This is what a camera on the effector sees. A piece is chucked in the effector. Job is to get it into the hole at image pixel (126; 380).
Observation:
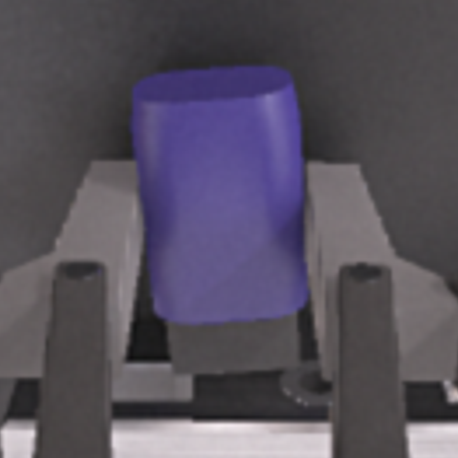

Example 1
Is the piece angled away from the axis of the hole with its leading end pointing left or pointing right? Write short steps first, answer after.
Leading end at (236, 356)
30 mm back along its center line: (222, 198)
If it were straight, that would be at (239, 198)
The difference has a component of 16.7 px left
At about 6.3 px/mm, that's 16.7 / 6.3 = 2.7 mm
Its rear end leans asin(2.7 / 30) = 5° that way, so its leading end points right
=> right
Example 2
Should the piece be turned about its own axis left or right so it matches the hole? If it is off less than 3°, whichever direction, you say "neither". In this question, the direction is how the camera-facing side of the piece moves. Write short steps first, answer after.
Across its leading end, its midline runs from (174, 360) to (298, 352)
Matched to the hole, that would run from (174, 360) to (298, 352)
So it's rolled about 0°
=> neither
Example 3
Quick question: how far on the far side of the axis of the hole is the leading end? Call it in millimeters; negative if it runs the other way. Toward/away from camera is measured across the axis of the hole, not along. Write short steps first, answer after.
Leading end at (236, 356), hole at (126, 380)
Gap along the axis ≈ 1.1 mm
Pushed straight in, it lands at (236, 361)
Its miss has a component of 17.3 px to the far side
Scale that way ≈ 3.39 px/mm
Offset = 17.3 / 3.39 = 5.1 mm
=> 5.1
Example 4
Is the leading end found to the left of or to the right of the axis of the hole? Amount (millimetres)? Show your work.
Leading end at (236, 356), hole at (126, 380)
Gap along the axis ≈ 1.1 mm
Pushed straight in, it lands at (236, 361)
Its miss has a component of 109.5 px right
Scale that way ≈ 5.93 px/mm
Offset = 109.5 / 5.93 = 18.5 mm
=> right, 18.5 mm
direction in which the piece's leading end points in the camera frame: [0.08, 0.89, 0.44]
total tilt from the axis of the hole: 5°
